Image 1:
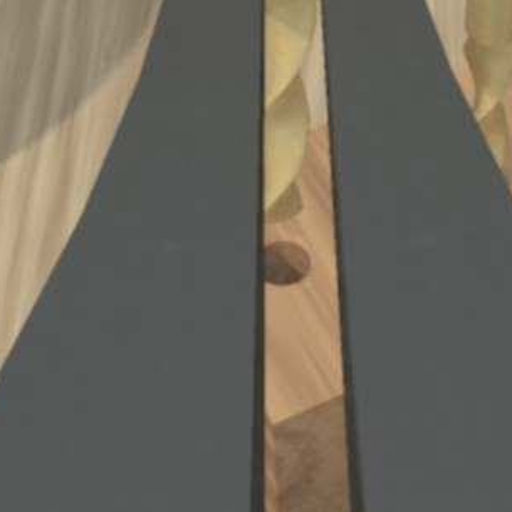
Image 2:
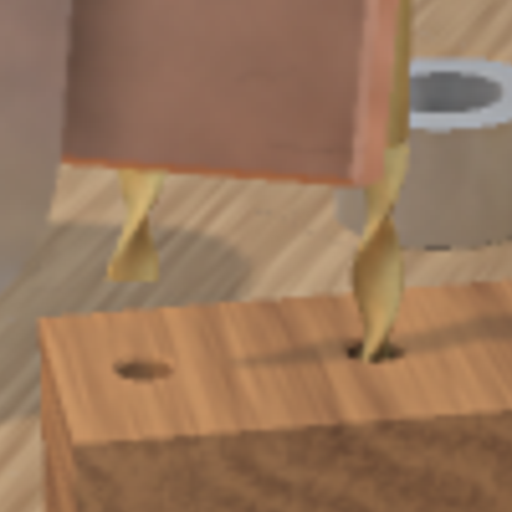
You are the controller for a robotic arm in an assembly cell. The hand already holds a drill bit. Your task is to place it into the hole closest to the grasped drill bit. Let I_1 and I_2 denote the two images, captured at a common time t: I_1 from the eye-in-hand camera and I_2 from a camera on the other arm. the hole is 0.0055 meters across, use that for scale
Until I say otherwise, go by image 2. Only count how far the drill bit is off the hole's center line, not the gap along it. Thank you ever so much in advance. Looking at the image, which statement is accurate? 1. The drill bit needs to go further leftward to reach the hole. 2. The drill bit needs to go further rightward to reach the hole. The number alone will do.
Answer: 2
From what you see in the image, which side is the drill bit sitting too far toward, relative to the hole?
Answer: The left
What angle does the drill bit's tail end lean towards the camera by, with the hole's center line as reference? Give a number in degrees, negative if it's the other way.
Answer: -4
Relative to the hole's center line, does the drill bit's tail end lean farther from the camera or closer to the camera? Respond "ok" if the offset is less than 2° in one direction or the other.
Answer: Farther
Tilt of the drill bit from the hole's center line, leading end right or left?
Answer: Left
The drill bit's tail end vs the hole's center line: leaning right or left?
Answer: Right
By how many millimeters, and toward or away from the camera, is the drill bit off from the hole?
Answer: 2 mm toward the camera.
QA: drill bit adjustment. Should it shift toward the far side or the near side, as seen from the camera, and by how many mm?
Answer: Far side, 2 mm
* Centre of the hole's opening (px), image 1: [283, 259]
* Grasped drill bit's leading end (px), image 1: [277, 213]
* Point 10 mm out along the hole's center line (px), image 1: [280, 194]
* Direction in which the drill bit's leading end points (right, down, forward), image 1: [-0.02, 0.80, 0.60]
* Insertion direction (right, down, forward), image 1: [0.04, 0.75, 0.67]
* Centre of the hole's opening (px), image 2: [145, 366]
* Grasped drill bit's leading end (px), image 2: [132, 278]
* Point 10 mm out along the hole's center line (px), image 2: [144, 272]
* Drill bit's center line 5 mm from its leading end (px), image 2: [136, 228]
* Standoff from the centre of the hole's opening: 11 mm
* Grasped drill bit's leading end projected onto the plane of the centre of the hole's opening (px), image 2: [134, 377]
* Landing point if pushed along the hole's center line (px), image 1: [280, 281]
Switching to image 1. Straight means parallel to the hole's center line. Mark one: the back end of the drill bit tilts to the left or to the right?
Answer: right
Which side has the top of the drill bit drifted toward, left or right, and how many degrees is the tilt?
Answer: Right, 3°
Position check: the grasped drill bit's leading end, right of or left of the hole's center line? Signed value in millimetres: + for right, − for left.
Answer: 0
